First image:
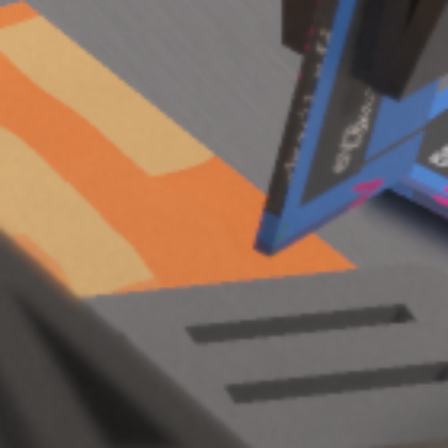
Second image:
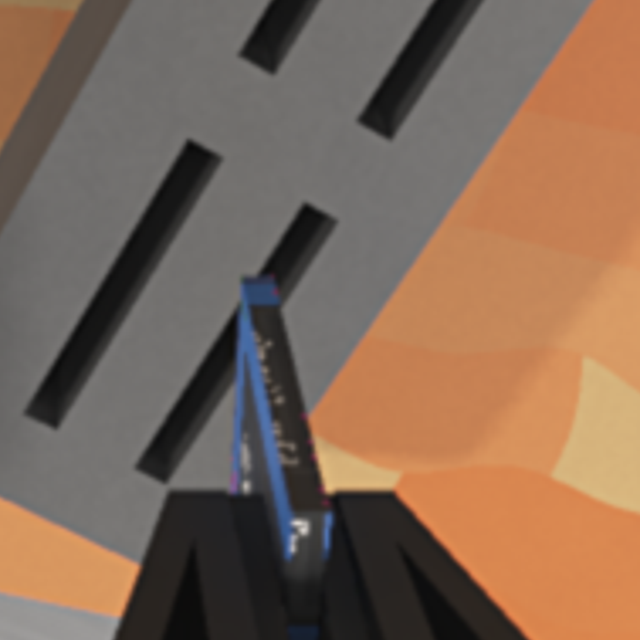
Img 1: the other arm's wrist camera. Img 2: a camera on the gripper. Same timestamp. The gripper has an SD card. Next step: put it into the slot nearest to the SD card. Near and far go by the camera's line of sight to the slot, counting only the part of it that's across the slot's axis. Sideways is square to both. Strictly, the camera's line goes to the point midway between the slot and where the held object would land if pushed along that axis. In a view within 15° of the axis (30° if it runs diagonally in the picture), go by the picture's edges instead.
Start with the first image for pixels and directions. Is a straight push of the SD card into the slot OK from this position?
No. Turn the SD card 29° clockwise, as seen from its rear end. Then push it straight in.
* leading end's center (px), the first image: [333, 211]
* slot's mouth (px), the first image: [300, 323]
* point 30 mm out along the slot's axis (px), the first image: [372, 88]
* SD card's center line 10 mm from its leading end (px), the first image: [356, 130]
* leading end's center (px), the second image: [248, 437]
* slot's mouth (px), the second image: [232, 348]
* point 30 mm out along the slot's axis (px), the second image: [261, 549]
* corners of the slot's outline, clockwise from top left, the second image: [304, 201], [339, 220], [166, 485], [132, 468]
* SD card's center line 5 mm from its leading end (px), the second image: [254, 472]
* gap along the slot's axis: 1.48 cm
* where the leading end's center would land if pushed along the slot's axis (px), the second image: [235, 348]
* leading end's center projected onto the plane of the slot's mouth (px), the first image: [299, 323]

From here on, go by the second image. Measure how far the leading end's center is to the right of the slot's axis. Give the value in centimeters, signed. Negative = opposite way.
0.02
